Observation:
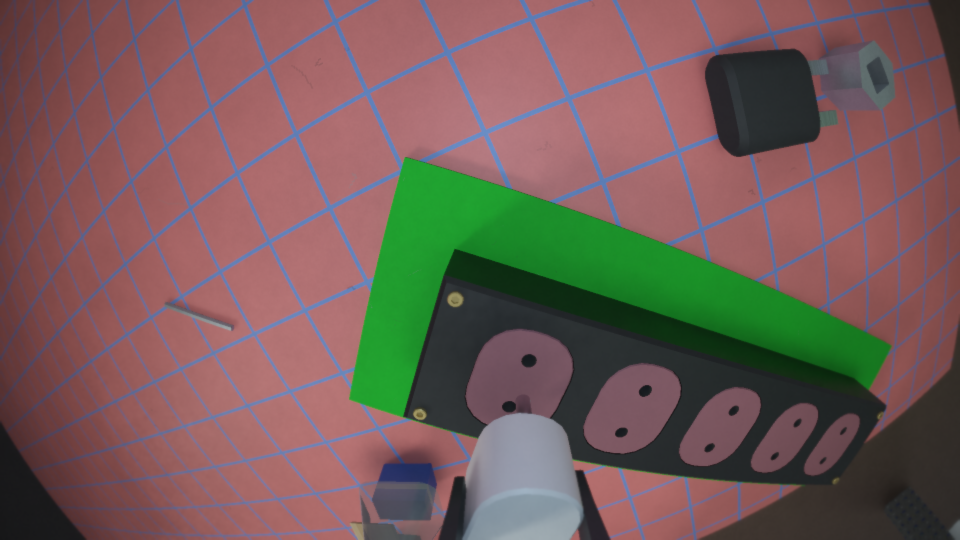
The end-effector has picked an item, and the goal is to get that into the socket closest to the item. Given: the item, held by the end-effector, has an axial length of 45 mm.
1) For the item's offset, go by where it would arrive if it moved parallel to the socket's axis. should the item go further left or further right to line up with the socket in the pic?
further right

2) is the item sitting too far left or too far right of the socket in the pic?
too far left

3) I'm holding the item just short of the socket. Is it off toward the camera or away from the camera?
It's off away from the camera.

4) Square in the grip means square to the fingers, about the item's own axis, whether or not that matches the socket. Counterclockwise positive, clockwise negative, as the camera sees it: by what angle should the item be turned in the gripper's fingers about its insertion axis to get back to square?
19°

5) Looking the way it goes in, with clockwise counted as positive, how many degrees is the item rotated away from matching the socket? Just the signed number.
-2
